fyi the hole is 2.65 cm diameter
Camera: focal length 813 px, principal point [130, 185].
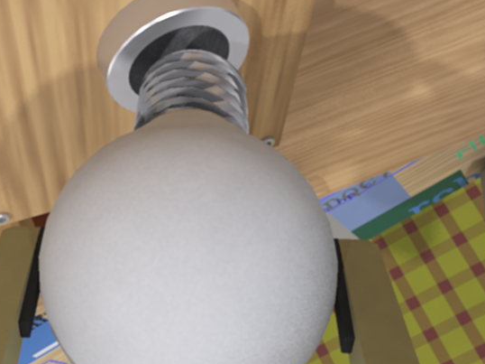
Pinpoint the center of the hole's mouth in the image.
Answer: [179, 64]

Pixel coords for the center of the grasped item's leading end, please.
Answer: [192, 93]

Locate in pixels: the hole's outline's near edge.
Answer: [164, 33]

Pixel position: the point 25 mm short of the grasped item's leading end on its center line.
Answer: [190, 157]

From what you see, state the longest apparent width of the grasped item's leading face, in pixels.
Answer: 98

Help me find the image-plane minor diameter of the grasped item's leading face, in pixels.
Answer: 82

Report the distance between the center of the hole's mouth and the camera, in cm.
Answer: 20.3 cm

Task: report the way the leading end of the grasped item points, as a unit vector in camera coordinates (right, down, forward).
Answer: [0.08, -0.64, 0.77]

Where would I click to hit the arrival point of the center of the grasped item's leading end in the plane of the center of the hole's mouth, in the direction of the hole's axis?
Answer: [177, 62]

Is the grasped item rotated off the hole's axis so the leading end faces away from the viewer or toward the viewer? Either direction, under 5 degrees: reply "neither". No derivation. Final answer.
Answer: Away

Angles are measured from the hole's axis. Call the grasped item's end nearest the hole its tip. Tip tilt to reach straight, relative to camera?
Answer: 25° toward the camera.

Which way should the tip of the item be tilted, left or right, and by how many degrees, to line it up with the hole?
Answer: Left, 15 degrees

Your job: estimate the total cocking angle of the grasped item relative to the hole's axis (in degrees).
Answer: 29
